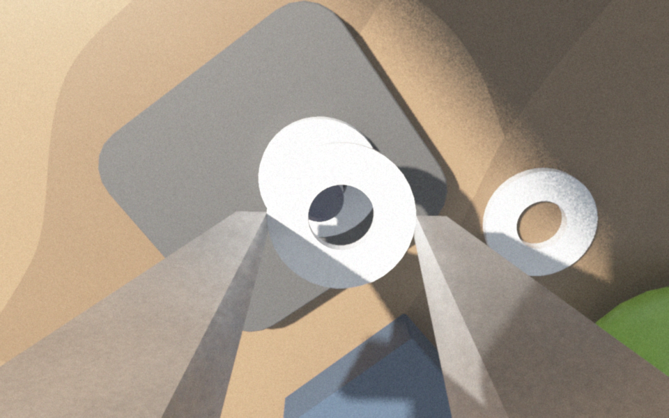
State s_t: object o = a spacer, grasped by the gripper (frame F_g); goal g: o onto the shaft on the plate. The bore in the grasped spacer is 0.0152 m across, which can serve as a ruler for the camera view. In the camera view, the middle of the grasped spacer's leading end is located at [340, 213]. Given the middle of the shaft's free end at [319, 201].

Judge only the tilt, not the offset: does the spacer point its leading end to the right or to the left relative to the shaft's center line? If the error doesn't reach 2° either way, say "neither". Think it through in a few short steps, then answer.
Leading end at [340, 213]
10 mm back along its center line: [342, 223]
If it were straight, that would be at [342, 228]
The difference has a component of 0.5 px to the right
At about 4.65 px/mm, that's 0.5 / 4.65 = 0.1 mm
Its tail end leans asin(0.1 / 10) = 1° that way, so its leading end points to the left
Answer: neither
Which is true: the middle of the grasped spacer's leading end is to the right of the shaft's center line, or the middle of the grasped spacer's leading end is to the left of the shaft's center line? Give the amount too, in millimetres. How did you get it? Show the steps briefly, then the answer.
Leading end at [340, 213], shaft at [319, 201]
Gap along the axis ≈ 8.7 mm
Pushed straight on, it lands at [340, 202]
Its miss has a component of 20.6 px to the right
Scale that way ≈ 4.1 px/mm
Offset = 20.6 / 4.1 = 5.0 mm
Answer: right, 5.0 mm
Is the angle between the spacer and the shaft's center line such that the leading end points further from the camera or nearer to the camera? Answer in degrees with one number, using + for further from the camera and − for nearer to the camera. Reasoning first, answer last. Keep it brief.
If it were straight, the spacer would be seen about 19° from end-on
It's seen about 13° from end-on
Its tail end leans 19 - 13 = 6° nearer to the camera, so its leading end points further from the camera
Answer: 6
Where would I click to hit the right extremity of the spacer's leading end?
[412, 211]
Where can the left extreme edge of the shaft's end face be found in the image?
[301, 201]
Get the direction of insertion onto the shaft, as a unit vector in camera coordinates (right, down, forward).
[-0.02, -0.32, 0.95]
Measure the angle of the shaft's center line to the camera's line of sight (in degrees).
18°
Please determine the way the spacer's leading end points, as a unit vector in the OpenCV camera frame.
[-0.02, -0.21, 0.98]
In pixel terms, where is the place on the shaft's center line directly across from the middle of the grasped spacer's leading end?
[319, 212]
